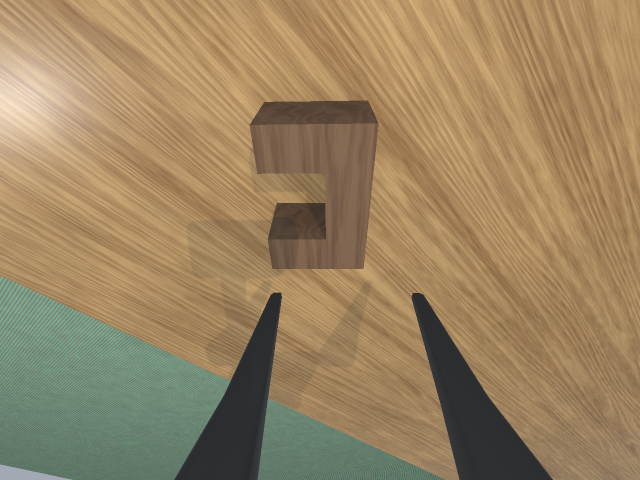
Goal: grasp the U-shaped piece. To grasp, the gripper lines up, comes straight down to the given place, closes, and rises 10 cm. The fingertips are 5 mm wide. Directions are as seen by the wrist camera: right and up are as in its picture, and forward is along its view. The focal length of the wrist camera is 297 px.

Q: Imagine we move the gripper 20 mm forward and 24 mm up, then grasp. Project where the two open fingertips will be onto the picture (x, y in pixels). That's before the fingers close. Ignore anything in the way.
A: (287, 243) and (400, 243)

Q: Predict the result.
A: A finger hits the U-shaped piece on the way in.

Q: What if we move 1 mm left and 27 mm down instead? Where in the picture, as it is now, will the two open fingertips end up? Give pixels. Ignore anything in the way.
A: (280, 352) and (410, 353)

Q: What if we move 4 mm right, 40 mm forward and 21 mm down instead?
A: (297, 317) and (398, 318)

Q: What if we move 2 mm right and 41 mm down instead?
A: (286, 381) and (417, 382)

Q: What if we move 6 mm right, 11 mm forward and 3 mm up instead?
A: (296, 285) and (417, 286)

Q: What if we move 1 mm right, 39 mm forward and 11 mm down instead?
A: (292, 300) and (393, 301)

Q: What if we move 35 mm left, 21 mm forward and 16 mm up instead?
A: (222, 258) and (334, 258)

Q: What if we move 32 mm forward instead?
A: (288, 285) and (394, 285)
